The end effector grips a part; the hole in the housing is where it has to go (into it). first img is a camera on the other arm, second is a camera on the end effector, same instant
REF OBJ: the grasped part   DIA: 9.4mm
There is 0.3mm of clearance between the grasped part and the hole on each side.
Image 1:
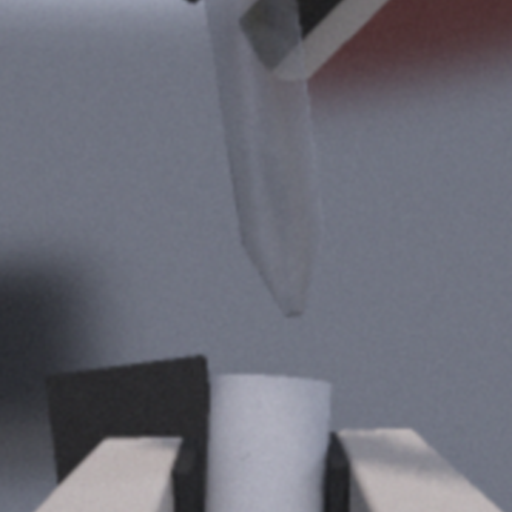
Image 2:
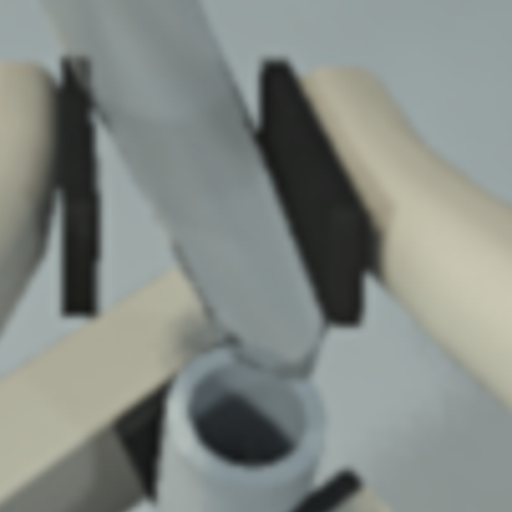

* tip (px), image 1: (293, 314)
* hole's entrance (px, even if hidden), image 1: (271, 380)
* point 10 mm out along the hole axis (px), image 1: (276, 291)
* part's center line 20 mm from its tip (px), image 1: (268, 128)
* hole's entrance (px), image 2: (246, 414)
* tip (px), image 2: (299, 369)
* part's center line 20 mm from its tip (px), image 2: (232, 232)
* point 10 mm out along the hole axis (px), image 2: (258, 352)
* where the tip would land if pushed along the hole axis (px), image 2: (288, 419)
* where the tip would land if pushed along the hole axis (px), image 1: (290, 383)
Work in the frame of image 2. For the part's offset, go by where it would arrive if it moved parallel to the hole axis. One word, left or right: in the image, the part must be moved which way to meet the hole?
left
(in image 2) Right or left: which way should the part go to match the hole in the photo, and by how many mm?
Left, 3.5 mm
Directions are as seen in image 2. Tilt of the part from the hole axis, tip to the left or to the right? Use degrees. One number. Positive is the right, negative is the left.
+20
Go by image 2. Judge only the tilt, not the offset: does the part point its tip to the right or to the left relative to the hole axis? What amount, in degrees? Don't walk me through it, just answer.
20° right
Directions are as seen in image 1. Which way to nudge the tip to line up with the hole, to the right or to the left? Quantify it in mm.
2.1 mm left
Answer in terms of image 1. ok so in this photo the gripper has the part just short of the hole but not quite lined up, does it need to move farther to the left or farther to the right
farther to the left
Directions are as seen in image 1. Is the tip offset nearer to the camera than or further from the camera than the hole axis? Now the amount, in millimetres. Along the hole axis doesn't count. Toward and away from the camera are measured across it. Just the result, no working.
2.8 mm further
